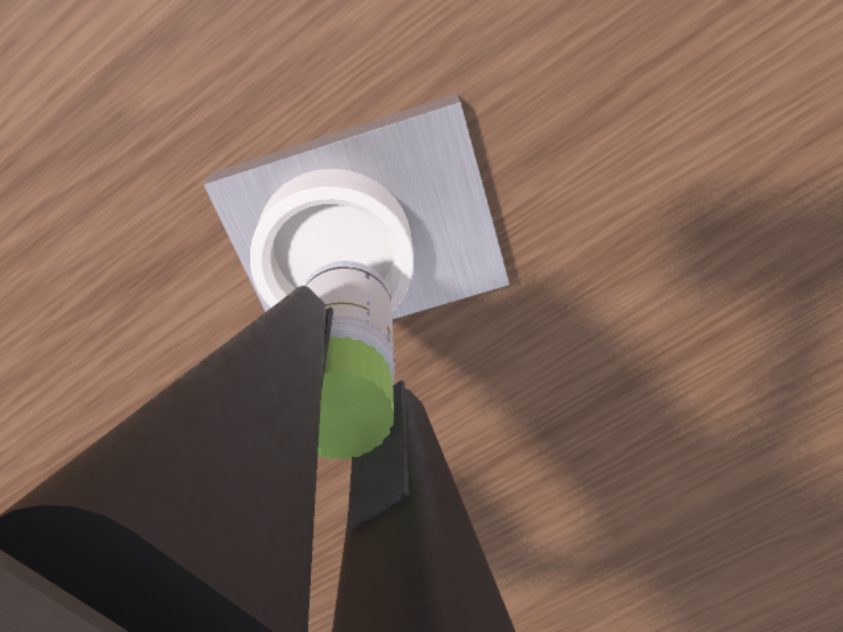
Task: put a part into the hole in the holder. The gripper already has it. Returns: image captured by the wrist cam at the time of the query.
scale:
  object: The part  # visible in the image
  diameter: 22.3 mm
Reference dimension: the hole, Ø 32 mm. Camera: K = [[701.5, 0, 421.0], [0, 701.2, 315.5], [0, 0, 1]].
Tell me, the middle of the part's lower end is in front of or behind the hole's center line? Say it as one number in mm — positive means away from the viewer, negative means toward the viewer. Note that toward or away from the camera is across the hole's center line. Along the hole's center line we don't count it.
+3.6
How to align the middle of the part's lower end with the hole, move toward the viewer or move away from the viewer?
Toward
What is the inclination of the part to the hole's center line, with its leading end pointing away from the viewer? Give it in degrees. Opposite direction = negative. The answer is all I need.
0
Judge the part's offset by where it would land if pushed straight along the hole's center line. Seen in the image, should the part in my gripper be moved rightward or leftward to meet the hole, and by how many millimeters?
Leftward, 4.1 mm
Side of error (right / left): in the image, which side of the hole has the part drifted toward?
Right
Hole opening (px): (332, 265)
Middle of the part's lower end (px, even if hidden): (346, 297)
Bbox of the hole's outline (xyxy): [269, 207, 394, 318]
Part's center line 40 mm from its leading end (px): (339, 393)
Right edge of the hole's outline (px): (394, 271)
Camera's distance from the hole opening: 18.2 cm
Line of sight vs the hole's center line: 26°
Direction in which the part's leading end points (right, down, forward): [-0.06, -0.50, 0.86]
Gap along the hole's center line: 10.0 mm
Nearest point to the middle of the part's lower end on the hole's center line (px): (330, 283)
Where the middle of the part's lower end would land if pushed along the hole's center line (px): (347, 279)
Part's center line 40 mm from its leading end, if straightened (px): (339, 393)
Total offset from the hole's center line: 5.5 mm
